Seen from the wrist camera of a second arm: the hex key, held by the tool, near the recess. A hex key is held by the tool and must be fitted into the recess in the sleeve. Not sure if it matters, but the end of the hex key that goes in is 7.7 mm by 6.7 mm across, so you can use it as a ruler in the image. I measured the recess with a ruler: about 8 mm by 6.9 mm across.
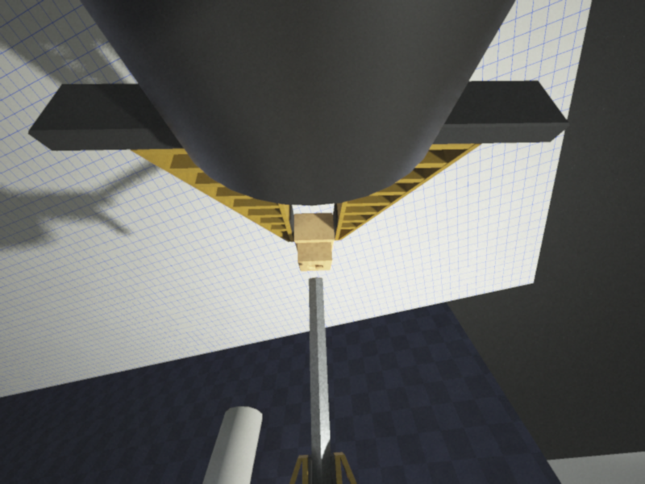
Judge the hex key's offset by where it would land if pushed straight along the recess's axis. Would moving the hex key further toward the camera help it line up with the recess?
No
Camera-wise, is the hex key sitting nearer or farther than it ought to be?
nearer
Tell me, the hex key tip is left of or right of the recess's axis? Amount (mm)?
0.0 mm
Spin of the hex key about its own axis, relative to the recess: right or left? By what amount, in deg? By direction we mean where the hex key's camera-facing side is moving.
Can't tell exactly from this view: somewhere between 12° left and 17° right. A closer look or another angle would help.
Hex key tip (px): [315, 278]
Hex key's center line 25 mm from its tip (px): [317, 336]
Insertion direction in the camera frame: [-0.04, -0.93, 0.37]
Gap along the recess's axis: 8.4 mm
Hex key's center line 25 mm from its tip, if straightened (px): [317, 336]
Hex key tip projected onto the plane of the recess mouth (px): [315, 261]
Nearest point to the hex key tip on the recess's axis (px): [315, 282]
